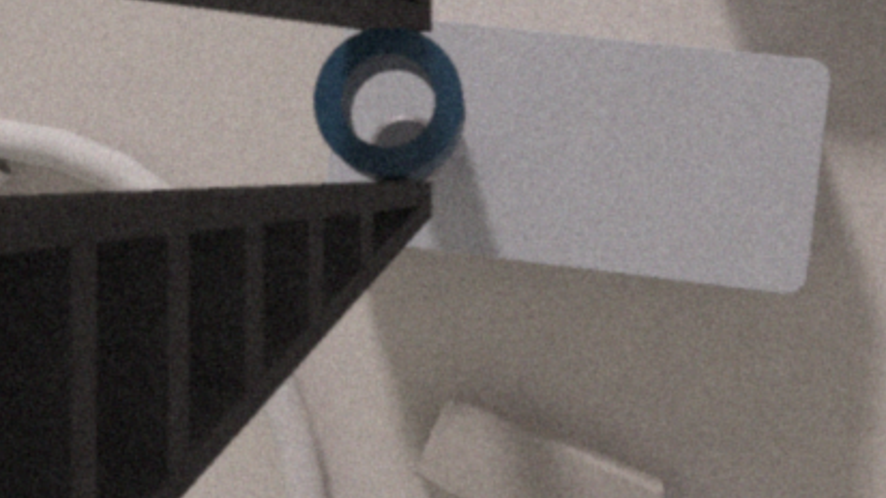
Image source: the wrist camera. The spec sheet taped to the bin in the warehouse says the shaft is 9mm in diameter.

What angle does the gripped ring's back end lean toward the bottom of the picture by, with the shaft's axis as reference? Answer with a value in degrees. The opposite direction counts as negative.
-6

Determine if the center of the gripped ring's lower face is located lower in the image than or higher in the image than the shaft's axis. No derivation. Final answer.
Higher

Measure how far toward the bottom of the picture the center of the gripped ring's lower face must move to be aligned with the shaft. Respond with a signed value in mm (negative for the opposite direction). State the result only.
4.4

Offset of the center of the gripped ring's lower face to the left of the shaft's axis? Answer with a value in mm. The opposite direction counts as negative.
0.5

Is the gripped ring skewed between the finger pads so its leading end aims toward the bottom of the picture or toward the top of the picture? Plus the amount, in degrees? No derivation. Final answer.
6 degrees down
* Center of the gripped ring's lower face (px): (395, 113)
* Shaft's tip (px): (405, 153)
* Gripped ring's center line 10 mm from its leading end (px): (388, 101)
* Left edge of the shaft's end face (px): (372, 153)
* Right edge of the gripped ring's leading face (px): (465, 113)
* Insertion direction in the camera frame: [0.12, 0.00, 0.99]
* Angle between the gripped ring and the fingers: 23 degrees
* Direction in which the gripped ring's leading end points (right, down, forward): [0.08, 0.11, 0.99]
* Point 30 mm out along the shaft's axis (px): (373, 154)

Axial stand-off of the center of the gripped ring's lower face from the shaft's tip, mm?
Hard to tell when looking along the axis: roughly 0 to 17 mm. A side view would settle it.
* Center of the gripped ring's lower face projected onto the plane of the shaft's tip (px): (401, 115)
